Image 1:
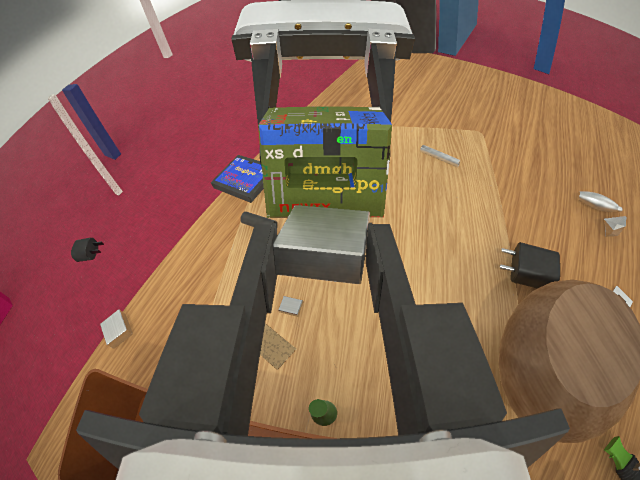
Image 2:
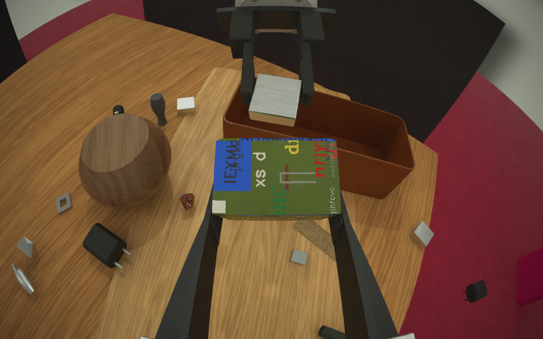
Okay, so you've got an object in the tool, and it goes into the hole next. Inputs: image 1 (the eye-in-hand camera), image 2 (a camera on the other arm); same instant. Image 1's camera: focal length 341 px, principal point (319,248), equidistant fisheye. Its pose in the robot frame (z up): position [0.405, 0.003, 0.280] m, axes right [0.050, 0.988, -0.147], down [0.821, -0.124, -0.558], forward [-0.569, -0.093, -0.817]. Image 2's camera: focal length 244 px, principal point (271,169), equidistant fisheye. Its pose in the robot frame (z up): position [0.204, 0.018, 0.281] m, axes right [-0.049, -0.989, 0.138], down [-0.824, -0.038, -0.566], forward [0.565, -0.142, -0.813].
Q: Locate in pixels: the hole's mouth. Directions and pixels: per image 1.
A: (321,172)

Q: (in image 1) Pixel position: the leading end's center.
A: (331,221)

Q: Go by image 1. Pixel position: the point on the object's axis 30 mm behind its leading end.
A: (316,265)

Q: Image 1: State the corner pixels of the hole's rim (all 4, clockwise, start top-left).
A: (284,157), (357,157), (356,187), (286,188)

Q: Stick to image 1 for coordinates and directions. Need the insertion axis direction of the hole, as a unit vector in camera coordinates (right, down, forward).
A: [0.00, -0.59, 0.81]

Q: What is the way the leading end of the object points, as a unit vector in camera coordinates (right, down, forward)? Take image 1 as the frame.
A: [0.19, -0.54, 0.82]

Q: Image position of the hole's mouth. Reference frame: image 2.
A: (279,151)

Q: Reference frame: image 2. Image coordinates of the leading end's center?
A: (271,119)

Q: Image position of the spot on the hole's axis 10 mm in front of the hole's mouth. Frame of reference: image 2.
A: (279,135)

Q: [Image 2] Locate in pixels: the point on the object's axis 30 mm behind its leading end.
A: (279,81)

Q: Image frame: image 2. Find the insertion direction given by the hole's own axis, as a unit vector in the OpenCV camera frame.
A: [0.00, 0.97, -0.26]

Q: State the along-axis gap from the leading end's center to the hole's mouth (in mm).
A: 25.9 mm

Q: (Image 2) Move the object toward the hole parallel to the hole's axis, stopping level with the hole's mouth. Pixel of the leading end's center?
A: (271,157)

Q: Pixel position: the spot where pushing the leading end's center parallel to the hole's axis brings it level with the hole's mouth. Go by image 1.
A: (330,192)

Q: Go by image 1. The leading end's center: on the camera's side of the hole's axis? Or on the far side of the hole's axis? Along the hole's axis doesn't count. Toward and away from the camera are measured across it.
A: far side

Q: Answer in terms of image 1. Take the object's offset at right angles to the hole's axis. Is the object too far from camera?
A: Yes

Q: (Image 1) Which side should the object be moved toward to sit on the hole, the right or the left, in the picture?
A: left

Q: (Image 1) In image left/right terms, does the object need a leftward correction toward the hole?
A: Yes

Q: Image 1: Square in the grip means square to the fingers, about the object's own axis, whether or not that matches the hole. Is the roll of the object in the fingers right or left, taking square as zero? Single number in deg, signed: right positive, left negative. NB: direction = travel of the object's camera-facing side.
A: 0

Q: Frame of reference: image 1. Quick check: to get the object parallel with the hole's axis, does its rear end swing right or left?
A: right

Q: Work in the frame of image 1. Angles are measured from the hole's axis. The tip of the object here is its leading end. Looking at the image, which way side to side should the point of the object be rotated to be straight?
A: Left

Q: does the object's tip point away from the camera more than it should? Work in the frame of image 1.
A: yes

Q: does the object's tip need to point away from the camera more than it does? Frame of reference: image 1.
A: no

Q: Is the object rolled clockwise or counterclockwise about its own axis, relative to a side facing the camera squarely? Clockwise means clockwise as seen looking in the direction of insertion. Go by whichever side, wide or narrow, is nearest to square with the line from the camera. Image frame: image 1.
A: counterclockwise

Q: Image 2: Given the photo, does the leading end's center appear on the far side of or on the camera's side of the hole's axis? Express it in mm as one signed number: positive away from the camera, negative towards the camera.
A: 10.3

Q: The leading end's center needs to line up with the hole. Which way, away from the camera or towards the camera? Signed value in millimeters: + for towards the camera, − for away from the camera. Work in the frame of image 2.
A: 10.3
